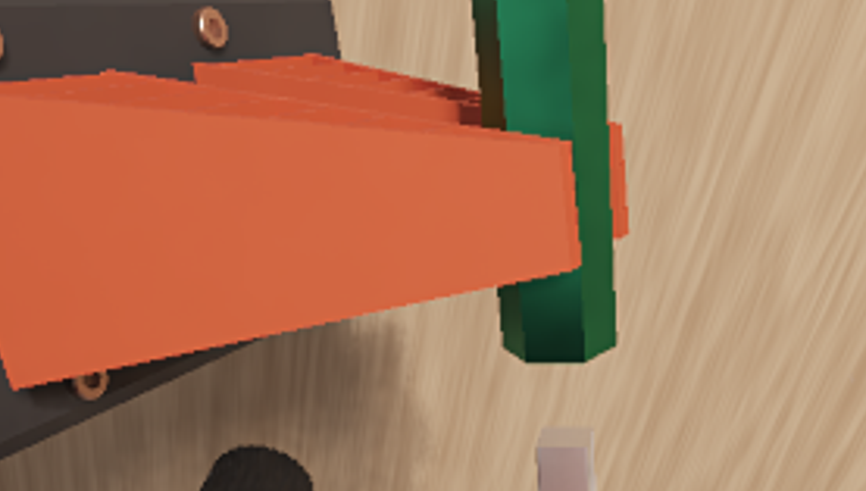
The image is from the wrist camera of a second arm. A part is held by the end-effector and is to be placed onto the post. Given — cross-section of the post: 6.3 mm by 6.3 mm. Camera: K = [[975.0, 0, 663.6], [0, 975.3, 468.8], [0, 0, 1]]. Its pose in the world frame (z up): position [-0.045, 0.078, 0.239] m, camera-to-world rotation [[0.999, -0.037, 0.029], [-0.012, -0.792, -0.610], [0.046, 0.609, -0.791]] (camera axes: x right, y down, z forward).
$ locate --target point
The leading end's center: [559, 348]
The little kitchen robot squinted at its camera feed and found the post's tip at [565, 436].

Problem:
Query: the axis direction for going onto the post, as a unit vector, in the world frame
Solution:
[-0.03, -0.98, 0.21]
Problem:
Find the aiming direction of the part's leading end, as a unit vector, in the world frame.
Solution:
[-0.01, -0.98, 0.22]
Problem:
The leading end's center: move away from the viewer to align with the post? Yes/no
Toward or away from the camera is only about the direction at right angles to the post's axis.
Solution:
No
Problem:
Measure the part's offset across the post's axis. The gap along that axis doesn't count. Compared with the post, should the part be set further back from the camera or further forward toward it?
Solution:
Further forward
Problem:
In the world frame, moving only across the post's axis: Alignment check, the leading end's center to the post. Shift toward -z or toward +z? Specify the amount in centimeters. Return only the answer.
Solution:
0.1 cm +z
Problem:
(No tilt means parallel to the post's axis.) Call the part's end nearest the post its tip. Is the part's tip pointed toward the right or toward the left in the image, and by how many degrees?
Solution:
Toward the right, 2°
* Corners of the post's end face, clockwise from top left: [542, 426], [594, 426], [589, 447], [535, 447]
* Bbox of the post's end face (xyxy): [535, 426, 594, 447]
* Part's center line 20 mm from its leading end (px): [548, 170]
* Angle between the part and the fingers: 92°
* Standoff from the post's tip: 1.0 cm
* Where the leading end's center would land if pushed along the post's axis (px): [562, 431]
